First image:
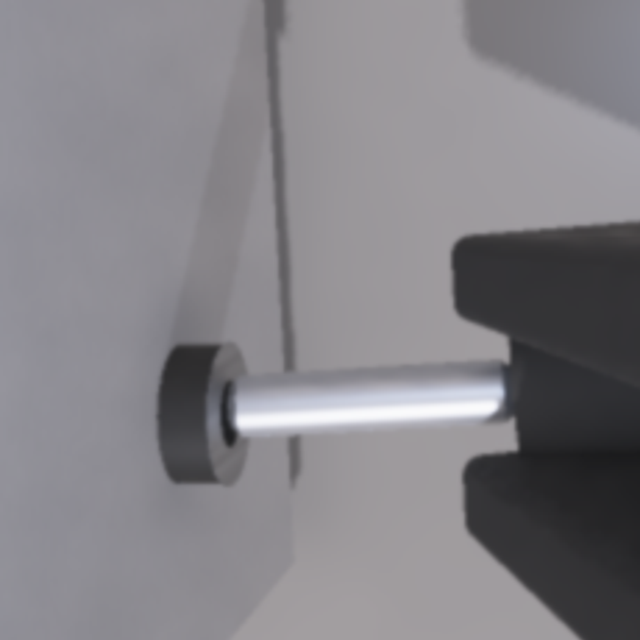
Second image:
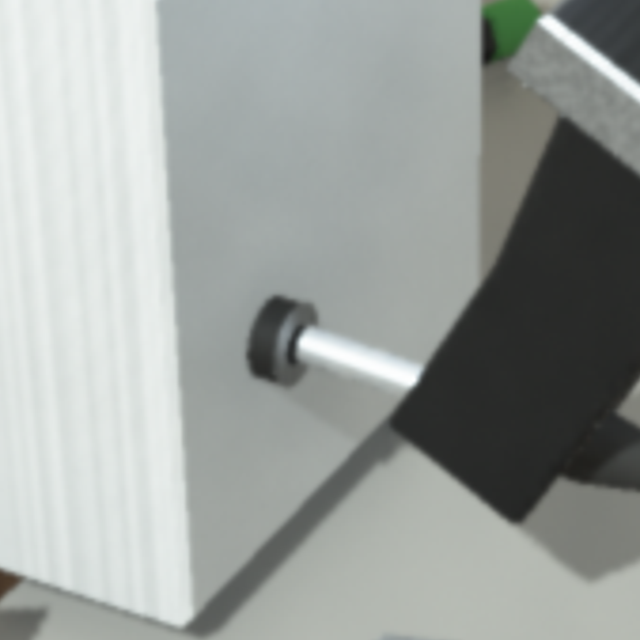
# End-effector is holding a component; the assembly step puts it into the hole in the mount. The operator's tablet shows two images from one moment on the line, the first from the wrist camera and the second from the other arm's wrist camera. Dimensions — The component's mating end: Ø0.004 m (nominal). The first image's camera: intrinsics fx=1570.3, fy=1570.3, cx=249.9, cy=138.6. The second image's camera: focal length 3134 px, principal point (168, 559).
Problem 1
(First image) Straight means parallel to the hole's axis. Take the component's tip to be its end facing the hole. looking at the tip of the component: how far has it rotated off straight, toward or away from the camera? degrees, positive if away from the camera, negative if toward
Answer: -6°
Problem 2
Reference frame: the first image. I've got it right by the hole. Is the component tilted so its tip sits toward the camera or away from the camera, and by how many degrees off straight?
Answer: Tip toward the camera, 6°
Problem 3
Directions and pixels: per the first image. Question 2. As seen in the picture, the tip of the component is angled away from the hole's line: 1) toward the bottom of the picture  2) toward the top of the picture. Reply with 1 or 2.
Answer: 1
